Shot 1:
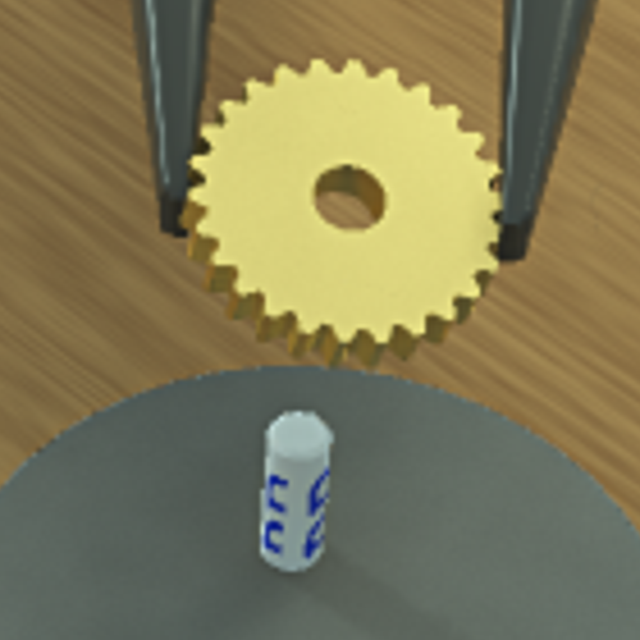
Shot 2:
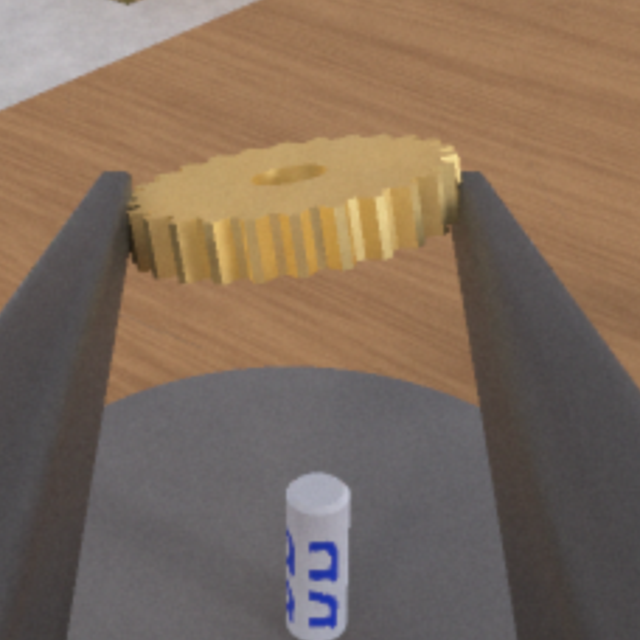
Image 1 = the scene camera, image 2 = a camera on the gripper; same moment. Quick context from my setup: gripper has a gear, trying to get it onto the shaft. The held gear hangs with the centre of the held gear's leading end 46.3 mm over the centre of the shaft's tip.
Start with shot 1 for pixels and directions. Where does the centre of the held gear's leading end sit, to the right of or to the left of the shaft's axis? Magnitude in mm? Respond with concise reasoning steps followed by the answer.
Leading end at (338, 225), shaft at (299, 432)
Gap along the axis ≈ 46.3 mm
Pushed straight on, it lands at (320, 435)
Its miss has a component of 20.9 px to the right
Scale that way ≈ 6.42 px/mm
Offset = 20.9 / 6.42 = 3.3 mm
So: right, 3.3 mm
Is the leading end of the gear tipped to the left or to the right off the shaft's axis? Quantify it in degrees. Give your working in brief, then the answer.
Leading end at (338, 225)
10 mm back along its center line: (351, 192)
If it were straight, that would be at (342, 176)
The difference has a component of 10.5 px to the right
At about 6.91 px/mm, that's 10.5 / 6.91 = 1.5 mm
Its upper end leans asin(1.5 / 10) = 9° that way, so its leading end points to the left
So: left, 9 deg
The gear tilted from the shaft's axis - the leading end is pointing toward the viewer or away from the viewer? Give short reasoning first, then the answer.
Leading end at (338, 225)
10 mm back along its center line: (351, 192)
If it were straight, that would be at (342, 176)
The difference has a component of 12.4 px toward the viewer
At about 4.8 px/mm, that's 12.4 / 4.8 = 2.6 mm
Its upper end leans asin(2.6 / 10) = 15° that way, so its leading end points away from the viewer
So: away
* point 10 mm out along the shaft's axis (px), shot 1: (303, 388)
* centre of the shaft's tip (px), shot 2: (317, 489)
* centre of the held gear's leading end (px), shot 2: (297, 231)
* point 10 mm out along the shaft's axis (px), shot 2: (318, 438)
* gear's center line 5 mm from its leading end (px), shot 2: (292, 196)
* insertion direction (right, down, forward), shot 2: [0.00, 0.87, 0.50]
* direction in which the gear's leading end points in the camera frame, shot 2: [0.15, 0.96, 0.25]
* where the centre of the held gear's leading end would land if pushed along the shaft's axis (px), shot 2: (296, 488)
